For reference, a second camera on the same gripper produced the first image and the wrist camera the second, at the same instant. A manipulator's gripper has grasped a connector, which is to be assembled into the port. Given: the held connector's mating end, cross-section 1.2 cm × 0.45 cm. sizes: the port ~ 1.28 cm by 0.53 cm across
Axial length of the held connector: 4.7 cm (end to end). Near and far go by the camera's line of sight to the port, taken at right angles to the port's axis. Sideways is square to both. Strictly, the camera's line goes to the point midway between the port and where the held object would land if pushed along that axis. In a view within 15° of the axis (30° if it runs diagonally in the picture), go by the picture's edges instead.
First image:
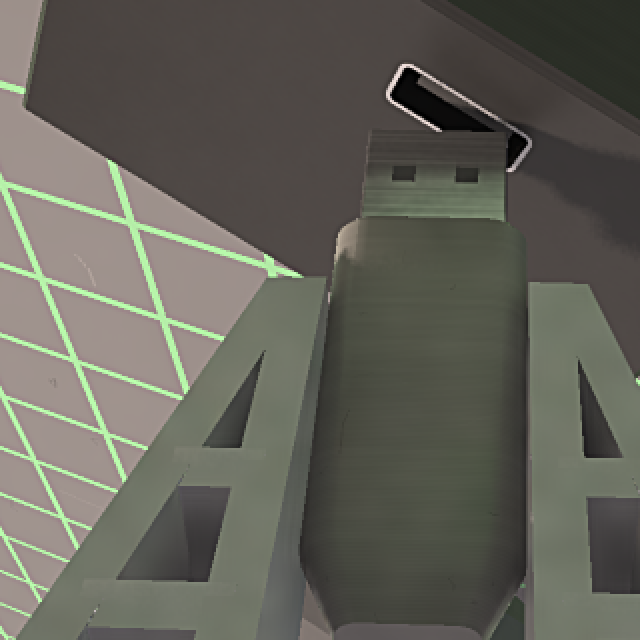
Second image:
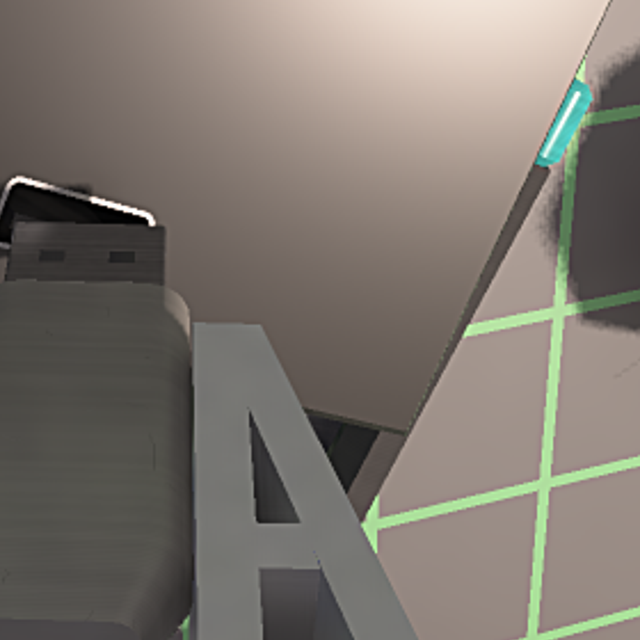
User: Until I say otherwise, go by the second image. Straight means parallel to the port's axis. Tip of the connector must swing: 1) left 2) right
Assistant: 1

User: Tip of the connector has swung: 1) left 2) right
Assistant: 2

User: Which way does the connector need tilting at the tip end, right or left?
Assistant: Left

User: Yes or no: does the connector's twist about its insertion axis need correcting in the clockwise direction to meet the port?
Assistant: Yes

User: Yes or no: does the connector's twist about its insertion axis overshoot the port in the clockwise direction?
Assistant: No

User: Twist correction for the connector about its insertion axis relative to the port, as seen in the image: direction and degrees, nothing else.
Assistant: clockwise 23°

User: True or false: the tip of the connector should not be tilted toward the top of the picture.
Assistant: True

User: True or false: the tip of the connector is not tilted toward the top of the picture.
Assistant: False
